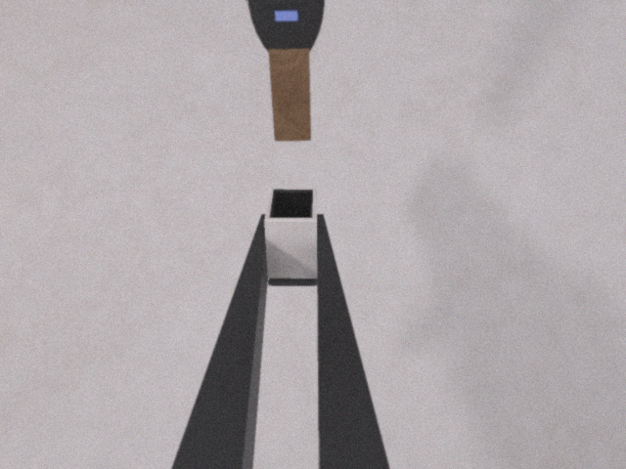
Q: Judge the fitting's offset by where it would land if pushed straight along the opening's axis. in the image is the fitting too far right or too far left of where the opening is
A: too far right
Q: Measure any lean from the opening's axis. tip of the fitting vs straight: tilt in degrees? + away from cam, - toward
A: +2°
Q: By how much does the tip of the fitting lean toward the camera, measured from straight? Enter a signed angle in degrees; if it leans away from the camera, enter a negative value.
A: -2°
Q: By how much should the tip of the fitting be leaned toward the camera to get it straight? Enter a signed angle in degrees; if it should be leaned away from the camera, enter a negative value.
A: 2°
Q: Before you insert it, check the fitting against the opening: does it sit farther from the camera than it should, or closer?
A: Closer
